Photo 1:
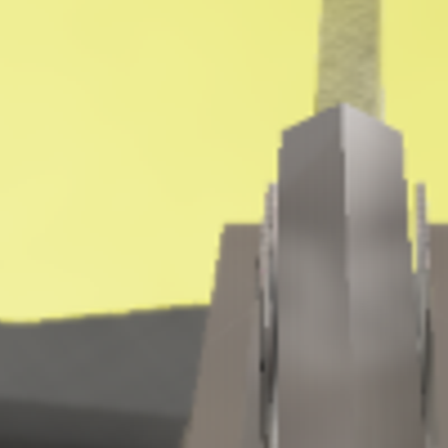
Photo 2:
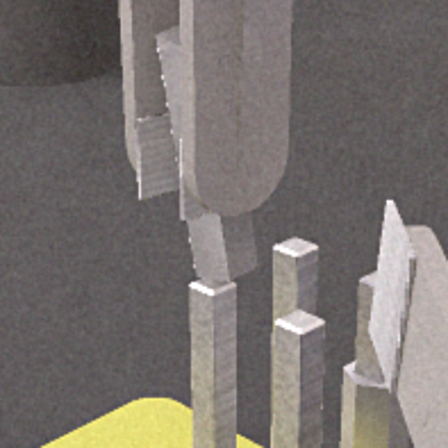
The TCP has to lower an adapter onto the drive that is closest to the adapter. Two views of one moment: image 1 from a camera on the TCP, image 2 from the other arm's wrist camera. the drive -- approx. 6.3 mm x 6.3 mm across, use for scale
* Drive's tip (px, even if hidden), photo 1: (348, 179)
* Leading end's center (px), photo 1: (340, 157)
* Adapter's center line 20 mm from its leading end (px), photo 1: (344, 303)
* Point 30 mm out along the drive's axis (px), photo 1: (344, 353)
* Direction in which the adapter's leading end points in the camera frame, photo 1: [-0.04, -0.66, 0.75]
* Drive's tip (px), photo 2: (212, 282)
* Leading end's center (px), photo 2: (225, 263)
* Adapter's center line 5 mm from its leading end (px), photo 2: (221, 240)
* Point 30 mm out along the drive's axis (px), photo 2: (211, 125)
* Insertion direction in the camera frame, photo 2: [0.05, 0.90, 0.43]
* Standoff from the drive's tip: 0.0024 m
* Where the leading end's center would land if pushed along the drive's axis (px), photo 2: (225, 275)
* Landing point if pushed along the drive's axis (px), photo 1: (340, 145)

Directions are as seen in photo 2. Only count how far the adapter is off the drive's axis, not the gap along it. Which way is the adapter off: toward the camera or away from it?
Away from the camera, 2.7 mm.

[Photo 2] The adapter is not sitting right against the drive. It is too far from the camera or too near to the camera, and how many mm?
Too far from the camera, by 2.7 mm.

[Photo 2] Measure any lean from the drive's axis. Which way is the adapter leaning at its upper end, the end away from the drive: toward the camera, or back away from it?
Toward the camera

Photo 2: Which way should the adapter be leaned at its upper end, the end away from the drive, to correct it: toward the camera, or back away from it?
Back away from it

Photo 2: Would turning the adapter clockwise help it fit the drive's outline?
No.

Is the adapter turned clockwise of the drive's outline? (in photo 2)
Yes.

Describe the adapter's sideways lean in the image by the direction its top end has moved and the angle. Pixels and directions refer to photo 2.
Left, 7°

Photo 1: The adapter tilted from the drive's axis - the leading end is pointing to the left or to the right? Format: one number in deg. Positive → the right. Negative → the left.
-2
